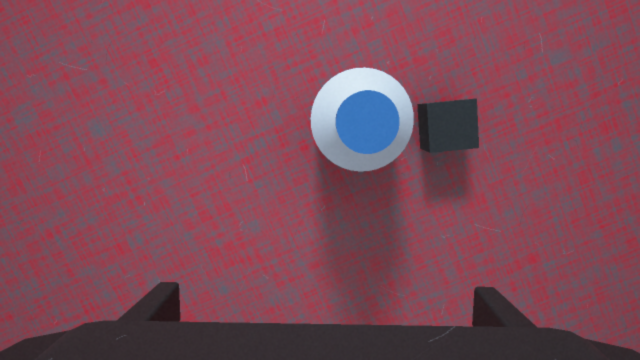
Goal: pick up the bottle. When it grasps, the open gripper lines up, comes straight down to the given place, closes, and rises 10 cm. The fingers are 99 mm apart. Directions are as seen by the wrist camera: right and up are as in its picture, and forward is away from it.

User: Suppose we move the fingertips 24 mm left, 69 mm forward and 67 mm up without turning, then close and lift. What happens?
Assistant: A finger hits the bottle on the way in.

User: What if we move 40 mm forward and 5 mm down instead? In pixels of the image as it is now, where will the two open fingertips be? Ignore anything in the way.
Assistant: [208, 288] and [441, 292]

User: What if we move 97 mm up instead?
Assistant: [179, 15] and [473, 16]

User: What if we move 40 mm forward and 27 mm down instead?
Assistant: [208, 341] and [441, 345]

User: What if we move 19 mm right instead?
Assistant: [235, 302] and [529, 306]
